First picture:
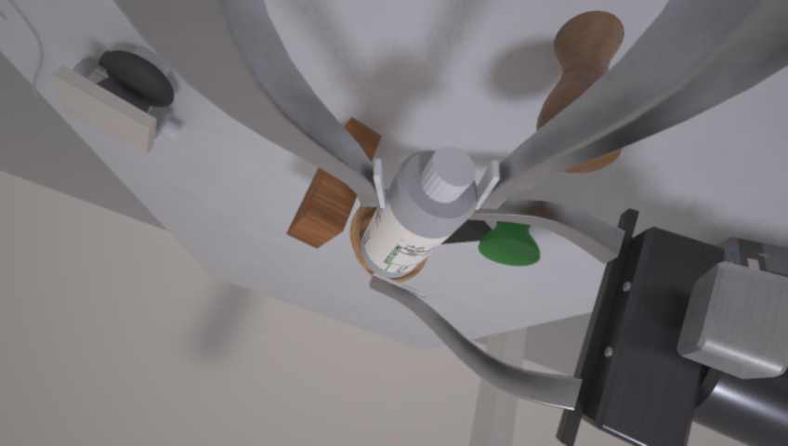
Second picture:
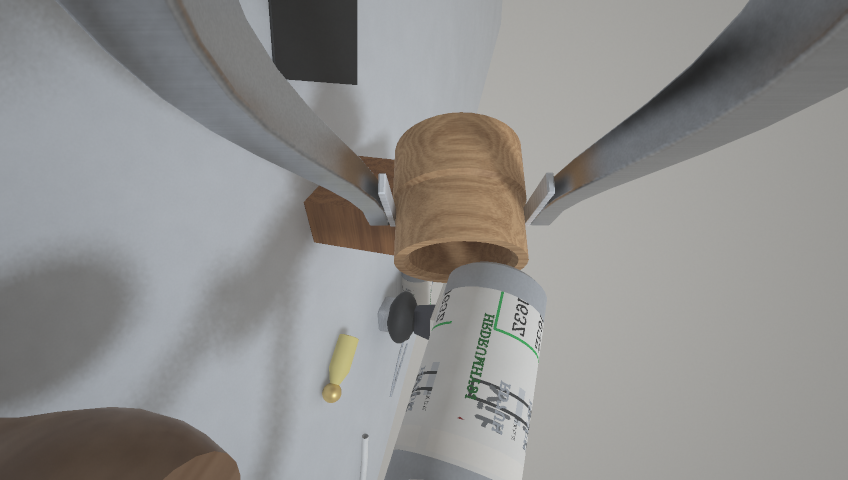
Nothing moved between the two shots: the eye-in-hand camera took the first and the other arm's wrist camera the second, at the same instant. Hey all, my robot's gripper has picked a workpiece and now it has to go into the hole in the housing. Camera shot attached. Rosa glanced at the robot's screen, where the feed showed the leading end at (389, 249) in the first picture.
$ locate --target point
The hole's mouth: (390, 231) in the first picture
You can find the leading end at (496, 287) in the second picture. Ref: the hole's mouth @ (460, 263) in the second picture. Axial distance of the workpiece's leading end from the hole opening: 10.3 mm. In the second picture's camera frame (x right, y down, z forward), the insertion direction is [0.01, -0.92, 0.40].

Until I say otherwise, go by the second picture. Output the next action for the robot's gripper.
Tilt the workpiece's rear end 14.9° right and 14.6° to the far side, pivoting on its leading end. Move the workpiece 12.4 mm left and 3.6 mm to the far side. Then slide it straight in.
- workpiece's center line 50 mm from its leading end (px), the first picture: (421, 208)
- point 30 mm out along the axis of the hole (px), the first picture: (388, 217)
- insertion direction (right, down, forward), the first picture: [0.03, 0.26, 0.97]
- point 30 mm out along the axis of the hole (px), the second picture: (462, 348)
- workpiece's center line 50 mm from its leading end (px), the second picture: (460, 443)
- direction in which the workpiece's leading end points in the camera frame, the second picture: [0.30, -0.77, 0.56]
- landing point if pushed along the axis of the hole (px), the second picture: (494, 258)
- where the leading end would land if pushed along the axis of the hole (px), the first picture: (390, 252)
